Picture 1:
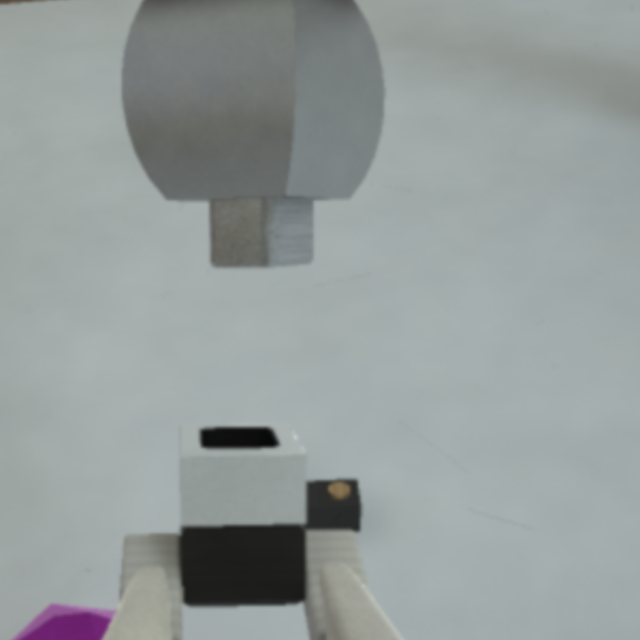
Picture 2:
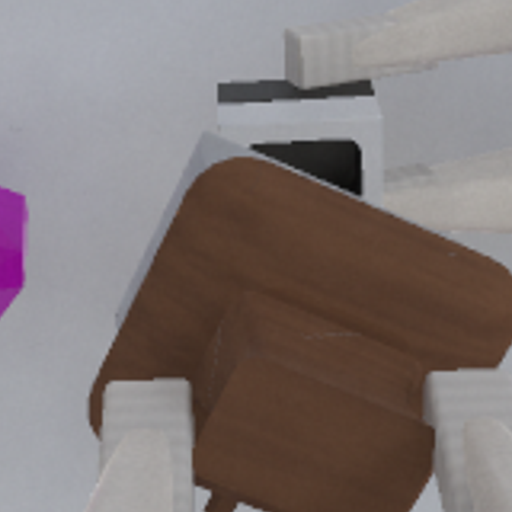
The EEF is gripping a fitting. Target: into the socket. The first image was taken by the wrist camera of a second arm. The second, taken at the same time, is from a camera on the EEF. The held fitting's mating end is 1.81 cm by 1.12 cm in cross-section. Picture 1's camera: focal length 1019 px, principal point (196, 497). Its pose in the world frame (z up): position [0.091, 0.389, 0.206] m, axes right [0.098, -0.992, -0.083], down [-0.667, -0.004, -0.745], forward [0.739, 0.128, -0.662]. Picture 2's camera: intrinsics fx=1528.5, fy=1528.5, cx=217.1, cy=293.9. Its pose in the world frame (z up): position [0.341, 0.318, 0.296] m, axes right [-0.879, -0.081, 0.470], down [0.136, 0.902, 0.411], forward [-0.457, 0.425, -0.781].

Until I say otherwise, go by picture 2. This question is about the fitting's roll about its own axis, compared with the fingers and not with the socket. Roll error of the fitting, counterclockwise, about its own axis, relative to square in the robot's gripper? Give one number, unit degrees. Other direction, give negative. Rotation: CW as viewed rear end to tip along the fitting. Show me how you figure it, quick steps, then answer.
Across its tip, its midline runs from (227, 191) to (336, 238)
Square in the fingers, that would run from (221, 217) to (343, 212)
So it's rolled about 27° clockwise
Answer: -27

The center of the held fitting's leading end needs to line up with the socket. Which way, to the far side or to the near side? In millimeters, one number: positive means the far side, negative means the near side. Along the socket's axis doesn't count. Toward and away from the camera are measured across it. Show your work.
Picture 2: tip at (282, 215), socket at (302, 177)
Picture 1: tip at (263, 265), socket at (238, 437)
Let g be the gap along the axis, d the offset away from picture 2's camera, and s the offset to the right in picture 2
s ≈ -3.7 mm
In picture 2 it looks 4.8 mm out along the axis: 0.35 g + 0.94 d + 0.02 s = 4.8
In picture 1 it looks 26.6 mm out along the axis: 0.98 g - 0.03 d - 0.18 s = 26.6
Solving: g = 26.3 mm, d = -4.6 mm
Answer: 4.6

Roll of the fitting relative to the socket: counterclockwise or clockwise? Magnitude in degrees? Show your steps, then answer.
Across its tip, its midline runs from (227, 191) to (336, 238)
Matched to the socket, that would run from (221, 218) to (343, 211)
So it's rolled about 28° clockwise
Answer: 28° clockwise
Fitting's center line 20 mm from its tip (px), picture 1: (262, 129)
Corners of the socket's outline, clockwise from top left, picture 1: (200, 427), (269, 426), (280, 447), (202, 449)
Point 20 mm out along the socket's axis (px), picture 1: (237, 308)
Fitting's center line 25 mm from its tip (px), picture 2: (292, 289)
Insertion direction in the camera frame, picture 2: [0.00, -0.42, 0.91]
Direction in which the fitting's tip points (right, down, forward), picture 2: [-0.01, -0.42, 0.91]
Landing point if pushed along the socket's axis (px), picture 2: (275, 152)
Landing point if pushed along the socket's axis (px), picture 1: (263, 432)
